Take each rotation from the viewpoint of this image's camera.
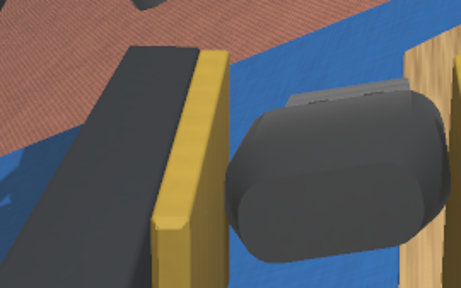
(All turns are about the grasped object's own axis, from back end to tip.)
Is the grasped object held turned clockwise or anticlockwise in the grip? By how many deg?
anticlockwise, 10 degrees

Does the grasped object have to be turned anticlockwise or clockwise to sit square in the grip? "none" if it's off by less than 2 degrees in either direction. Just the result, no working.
clockwise

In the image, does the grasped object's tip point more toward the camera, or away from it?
away
